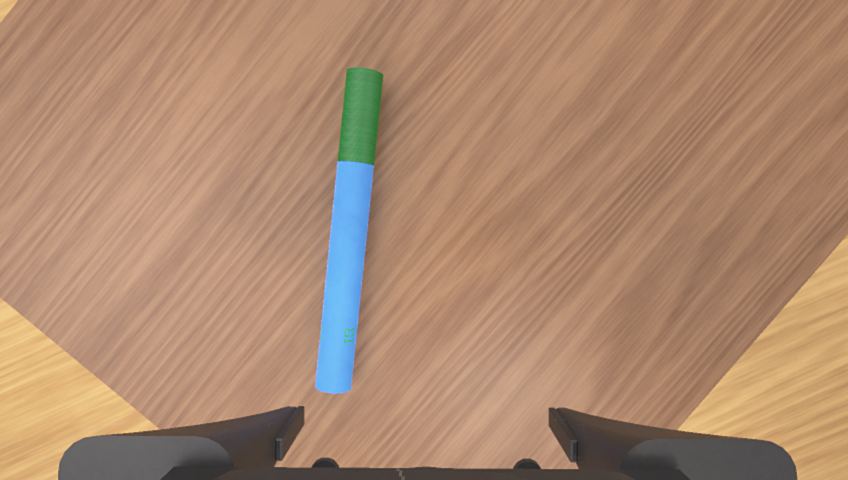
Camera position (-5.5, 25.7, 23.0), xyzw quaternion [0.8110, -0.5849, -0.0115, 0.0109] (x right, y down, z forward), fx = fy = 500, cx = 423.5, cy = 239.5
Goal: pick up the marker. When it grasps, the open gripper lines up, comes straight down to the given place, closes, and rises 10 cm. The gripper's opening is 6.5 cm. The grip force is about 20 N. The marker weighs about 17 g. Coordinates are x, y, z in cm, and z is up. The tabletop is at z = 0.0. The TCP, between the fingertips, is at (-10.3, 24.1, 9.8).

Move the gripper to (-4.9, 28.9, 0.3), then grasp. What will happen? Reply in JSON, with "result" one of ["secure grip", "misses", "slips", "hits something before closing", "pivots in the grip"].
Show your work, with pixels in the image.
Open fingertips: (291, 188) and (434, 189)
Their height above the table: 0.3 cm
Way in: clear.
The fingers overlap it by 1.3 cm from their tips.
Width at the pads: 1.6 cm
Once gripped, the pads press on it about 5° from head-on.
Weight: about 17 g
Center of mass: (349, 230), 1.9 cm horizontally from the middle of where it's gripped
The pads can hold that.
Answer: {"result": "secure grip"}

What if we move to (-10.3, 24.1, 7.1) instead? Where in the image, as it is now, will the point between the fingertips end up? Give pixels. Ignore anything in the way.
(426, 383)

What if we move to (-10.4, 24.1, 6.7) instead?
(425, 383)

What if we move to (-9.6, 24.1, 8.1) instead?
(433, 373)

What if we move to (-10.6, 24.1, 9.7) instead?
(422, 424)

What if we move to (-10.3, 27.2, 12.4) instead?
(285, 415)

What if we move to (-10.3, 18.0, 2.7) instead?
(566, 395)

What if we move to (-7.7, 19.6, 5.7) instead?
(573, 341)

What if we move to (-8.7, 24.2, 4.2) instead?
(435, 317)
